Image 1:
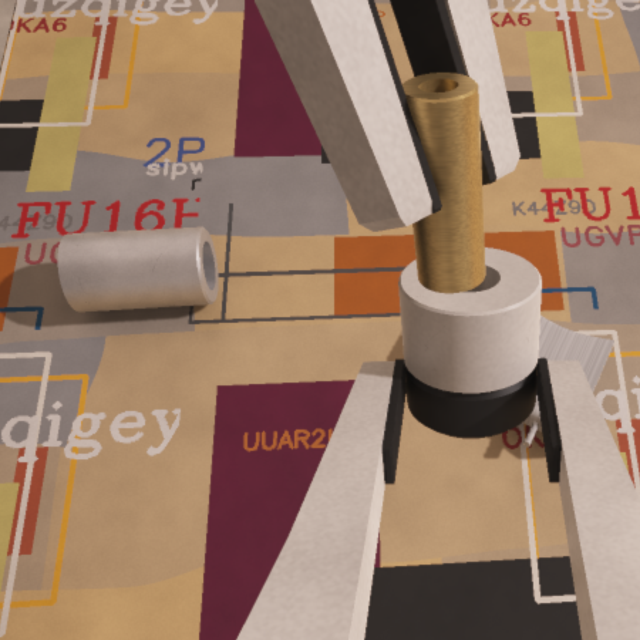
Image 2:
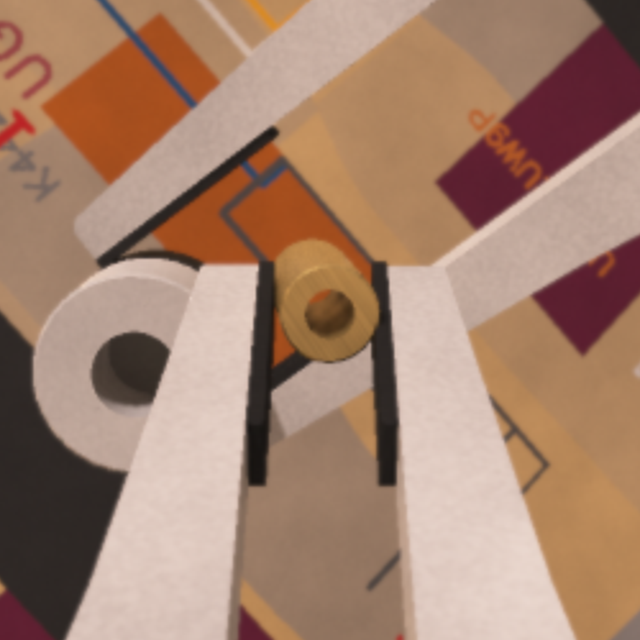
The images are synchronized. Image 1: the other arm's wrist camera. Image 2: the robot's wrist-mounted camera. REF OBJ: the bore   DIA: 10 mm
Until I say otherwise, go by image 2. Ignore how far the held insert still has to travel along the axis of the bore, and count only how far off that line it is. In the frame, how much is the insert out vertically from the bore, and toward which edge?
12 mm, toward the top edge
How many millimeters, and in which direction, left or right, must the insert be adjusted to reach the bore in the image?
20 mm, left
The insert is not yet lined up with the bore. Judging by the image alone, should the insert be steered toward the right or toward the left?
Toward the left
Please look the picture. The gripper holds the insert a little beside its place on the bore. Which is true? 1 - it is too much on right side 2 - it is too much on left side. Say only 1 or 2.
1
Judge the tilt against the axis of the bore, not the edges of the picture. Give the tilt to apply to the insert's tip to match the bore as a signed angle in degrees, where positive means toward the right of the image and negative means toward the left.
+4.3°
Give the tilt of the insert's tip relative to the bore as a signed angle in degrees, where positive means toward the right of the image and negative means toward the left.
-4.3°
